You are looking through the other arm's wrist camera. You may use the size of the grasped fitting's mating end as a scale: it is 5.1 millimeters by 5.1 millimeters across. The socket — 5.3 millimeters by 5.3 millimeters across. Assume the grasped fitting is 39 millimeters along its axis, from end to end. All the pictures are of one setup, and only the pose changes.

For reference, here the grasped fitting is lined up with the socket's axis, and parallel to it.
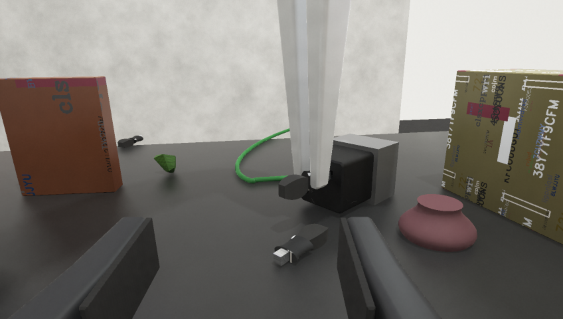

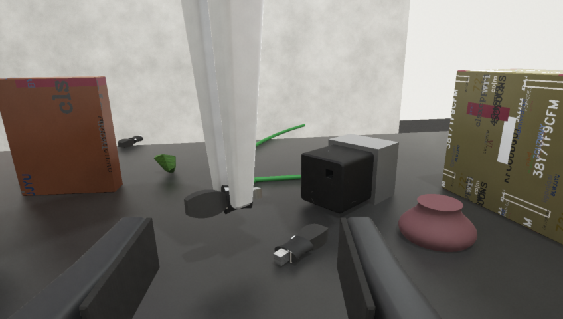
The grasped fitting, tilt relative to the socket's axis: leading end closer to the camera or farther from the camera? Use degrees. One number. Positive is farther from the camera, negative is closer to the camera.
-7
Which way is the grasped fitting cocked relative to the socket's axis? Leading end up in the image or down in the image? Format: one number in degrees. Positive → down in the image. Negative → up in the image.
7
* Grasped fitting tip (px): [259, 192]
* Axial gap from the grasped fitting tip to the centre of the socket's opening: 54.5 mm

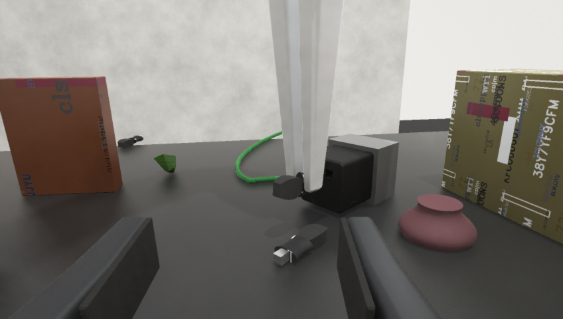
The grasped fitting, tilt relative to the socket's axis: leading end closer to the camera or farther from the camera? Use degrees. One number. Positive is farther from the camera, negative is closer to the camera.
8
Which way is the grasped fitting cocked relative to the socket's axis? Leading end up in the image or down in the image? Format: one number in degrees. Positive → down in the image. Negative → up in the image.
5
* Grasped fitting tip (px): [319, 180]
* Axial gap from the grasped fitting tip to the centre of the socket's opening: 8.8 mm

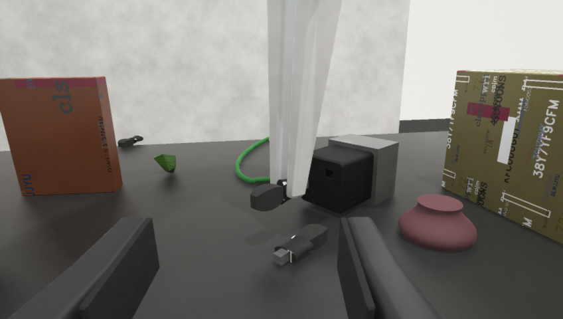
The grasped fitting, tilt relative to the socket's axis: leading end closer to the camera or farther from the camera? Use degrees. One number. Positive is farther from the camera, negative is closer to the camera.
0
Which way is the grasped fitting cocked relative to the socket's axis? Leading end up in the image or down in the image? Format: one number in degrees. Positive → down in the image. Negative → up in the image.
0
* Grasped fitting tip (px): [305, 182]
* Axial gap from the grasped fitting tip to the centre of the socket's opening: 21.7 mm

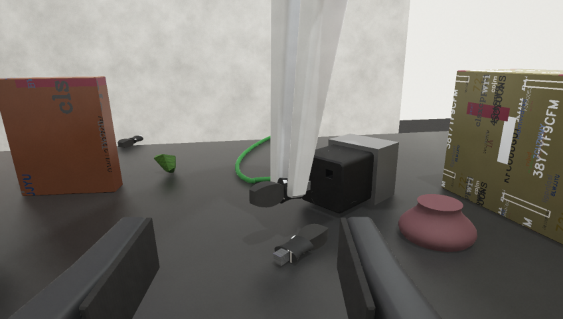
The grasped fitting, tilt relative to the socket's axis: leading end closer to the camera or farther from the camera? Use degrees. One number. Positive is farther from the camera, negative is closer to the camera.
-1
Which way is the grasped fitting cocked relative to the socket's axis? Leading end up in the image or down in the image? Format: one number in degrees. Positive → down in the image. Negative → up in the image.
5
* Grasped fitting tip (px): [307, 184]
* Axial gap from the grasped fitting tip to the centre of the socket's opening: 22.0 mm

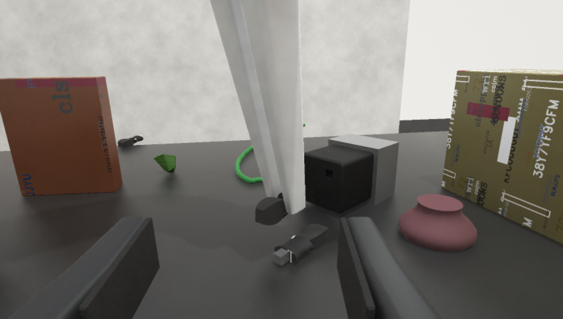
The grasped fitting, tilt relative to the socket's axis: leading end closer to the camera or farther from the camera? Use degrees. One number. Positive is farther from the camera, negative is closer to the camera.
11
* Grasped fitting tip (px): [302, 196]
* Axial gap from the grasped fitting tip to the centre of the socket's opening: 25.1 mm

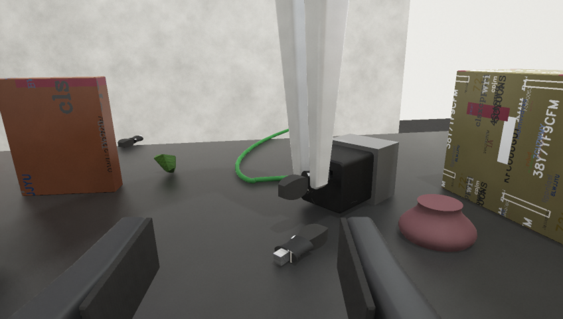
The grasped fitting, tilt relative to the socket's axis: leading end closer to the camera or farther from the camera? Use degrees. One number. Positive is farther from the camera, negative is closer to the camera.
0
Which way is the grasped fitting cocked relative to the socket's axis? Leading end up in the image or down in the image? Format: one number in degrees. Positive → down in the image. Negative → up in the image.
0
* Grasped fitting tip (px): [326, 174]
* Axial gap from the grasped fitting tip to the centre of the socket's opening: 2.1 mm

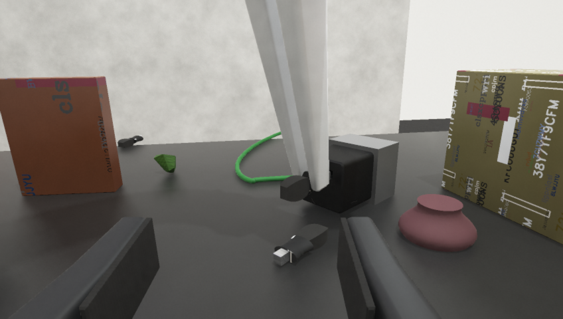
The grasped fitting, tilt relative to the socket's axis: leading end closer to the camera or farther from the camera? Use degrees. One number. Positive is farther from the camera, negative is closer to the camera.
3
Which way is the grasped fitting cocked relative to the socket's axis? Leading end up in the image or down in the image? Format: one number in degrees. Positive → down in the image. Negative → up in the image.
-2
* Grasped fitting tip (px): [327, 174]
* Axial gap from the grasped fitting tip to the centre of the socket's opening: 5.7 mm
